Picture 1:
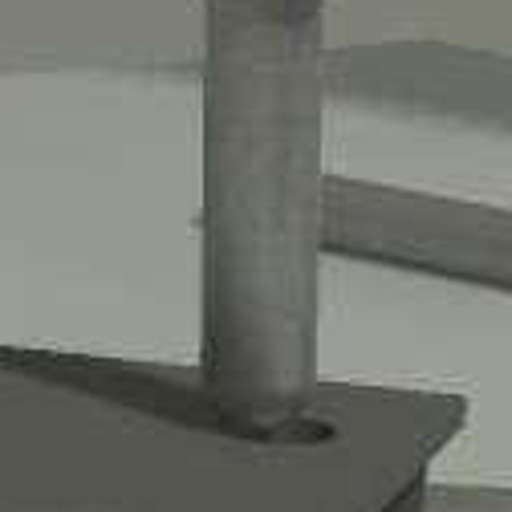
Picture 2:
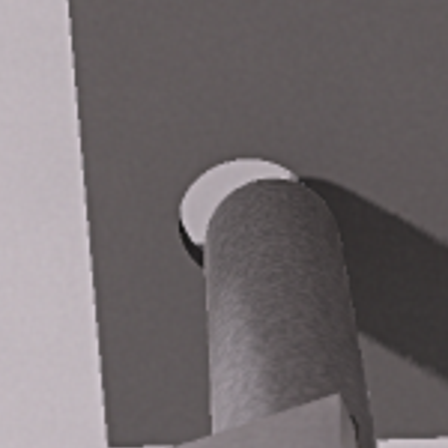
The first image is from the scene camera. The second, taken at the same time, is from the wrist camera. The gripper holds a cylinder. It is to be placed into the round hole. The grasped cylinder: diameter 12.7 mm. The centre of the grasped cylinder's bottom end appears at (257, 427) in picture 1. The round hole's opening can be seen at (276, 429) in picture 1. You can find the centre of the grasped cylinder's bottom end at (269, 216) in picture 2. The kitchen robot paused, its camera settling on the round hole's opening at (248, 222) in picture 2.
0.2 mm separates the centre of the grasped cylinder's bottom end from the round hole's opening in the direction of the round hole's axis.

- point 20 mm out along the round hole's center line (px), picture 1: (287, 252)
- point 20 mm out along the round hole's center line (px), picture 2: (249, 328)
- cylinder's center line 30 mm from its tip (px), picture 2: (286, 378)
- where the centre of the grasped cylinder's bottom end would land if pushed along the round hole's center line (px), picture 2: (269, 215)
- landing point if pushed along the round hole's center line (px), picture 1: (256, 429)
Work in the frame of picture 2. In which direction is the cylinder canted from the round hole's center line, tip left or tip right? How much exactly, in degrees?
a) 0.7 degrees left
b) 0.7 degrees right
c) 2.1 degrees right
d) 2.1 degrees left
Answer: d
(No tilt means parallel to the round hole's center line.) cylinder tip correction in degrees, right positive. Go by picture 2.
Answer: 2.1
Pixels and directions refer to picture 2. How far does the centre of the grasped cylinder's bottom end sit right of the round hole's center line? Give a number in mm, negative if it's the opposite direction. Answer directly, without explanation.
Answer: +2.0
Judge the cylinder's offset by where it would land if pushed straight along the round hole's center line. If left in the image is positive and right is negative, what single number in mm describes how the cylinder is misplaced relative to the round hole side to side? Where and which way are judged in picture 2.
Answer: -2.0 mm
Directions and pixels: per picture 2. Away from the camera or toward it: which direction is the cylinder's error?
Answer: Toward the camera.
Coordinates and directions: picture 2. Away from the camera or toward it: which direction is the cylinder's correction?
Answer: Away from the camera.
